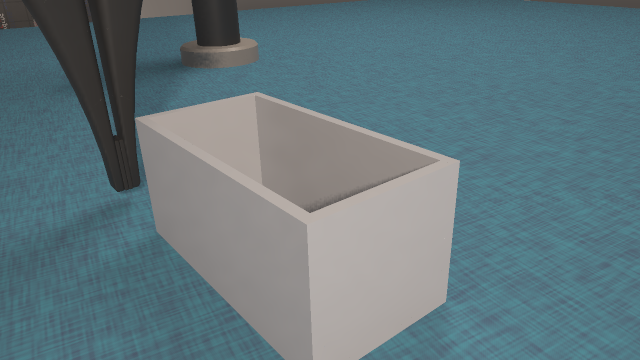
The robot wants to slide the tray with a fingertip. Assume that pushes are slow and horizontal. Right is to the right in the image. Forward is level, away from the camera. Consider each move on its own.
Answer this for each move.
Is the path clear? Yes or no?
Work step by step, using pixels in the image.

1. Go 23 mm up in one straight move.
Path of the gripper's tip: [126, 186] to [116, 143]
Height above the table: 8 mm to 31 mm
Nothing is in the way.
Answer: Yes

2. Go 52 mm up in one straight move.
Path of the gripper's tip: [126, 186] to [103, 82]
Height above the table: 8 mm to 60 mm
Nothing is in the way.
Answer: Yes

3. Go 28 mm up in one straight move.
Path of the gripper's tip: [126, 186] to [114, 133]
Height above the table: 8 mm to 36 mm
Nothing is in the way.
Answer: Yes
